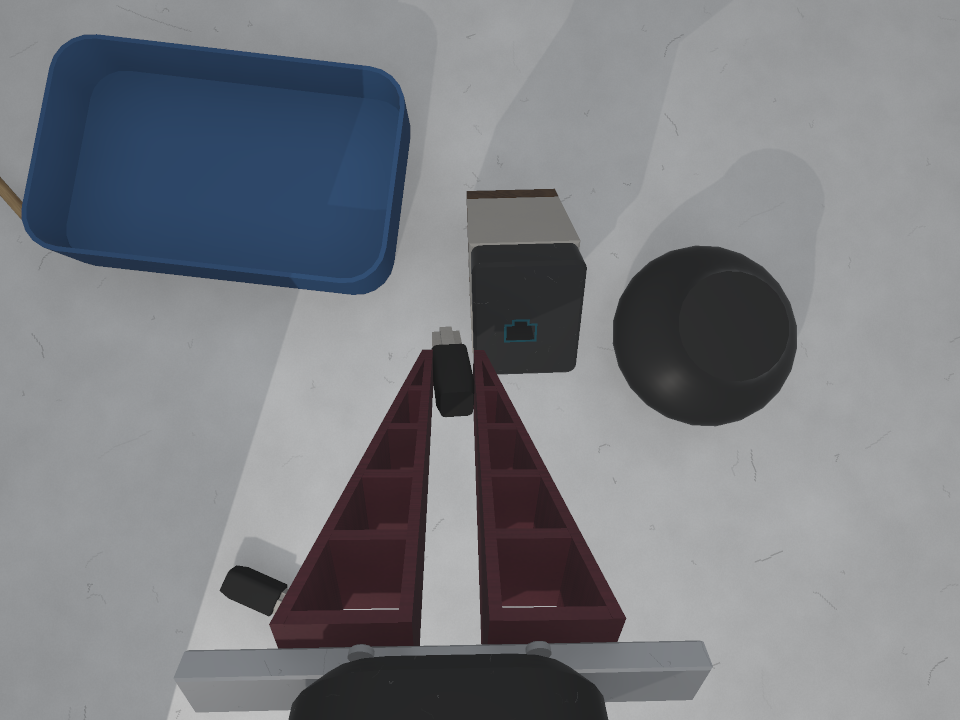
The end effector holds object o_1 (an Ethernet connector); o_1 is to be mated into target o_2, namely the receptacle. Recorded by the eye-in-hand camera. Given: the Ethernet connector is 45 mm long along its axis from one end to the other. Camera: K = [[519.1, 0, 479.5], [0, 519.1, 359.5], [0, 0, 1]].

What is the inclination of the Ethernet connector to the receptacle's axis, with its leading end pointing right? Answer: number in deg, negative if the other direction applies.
-6
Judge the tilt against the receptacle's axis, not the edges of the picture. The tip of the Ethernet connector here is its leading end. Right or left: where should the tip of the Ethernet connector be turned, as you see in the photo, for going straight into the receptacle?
right
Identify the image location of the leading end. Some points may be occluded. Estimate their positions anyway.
(445, 337)
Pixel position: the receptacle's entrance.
(520, 333)
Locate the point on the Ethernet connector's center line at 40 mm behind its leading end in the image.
(455, 396)
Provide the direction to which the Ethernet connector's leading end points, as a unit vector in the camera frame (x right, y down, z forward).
[-0.14, -0.57, 0.81]
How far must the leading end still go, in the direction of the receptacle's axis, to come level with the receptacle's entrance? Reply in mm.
0.8 mm
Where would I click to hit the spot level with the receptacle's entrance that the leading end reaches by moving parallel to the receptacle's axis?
(445, 336)
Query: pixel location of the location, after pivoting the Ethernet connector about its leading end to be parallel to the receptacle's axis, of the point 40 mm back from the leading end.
(443, 397)
